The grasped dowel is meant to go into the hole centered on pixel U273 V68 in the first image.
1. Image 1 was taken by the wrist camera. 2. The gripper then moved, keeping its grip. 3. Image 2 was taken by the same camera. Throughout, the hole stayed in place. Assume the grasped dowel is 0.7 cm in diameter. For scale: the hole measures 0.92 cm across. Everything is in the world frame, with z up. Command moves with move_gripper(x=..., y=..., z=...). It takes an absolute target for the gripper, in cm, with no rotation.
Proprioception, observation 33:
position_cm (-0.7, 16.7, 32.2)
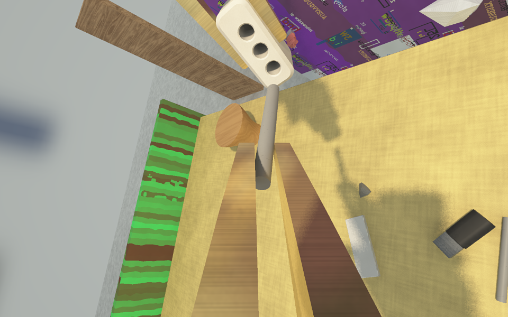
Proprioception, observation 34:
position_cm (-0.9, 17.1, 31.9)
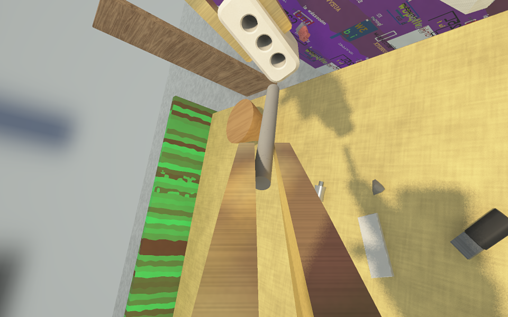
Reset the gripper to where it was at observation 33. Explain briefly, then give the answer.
Now at (-0.9, 17.1, 31.9)
Move by (0.2, -0.4, 0.3)
x: -0.9 + 0.2 = -0.7
y: 17.1 - 0.4 = 16.7
z: 31.9 + 0.3 = 32.2
=> move_gripper(x=-0.7, y=16.7, z=32.2)

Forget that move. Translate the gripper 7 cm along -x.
move_gripper(x=-7.9, y=17.1, z=31.9)
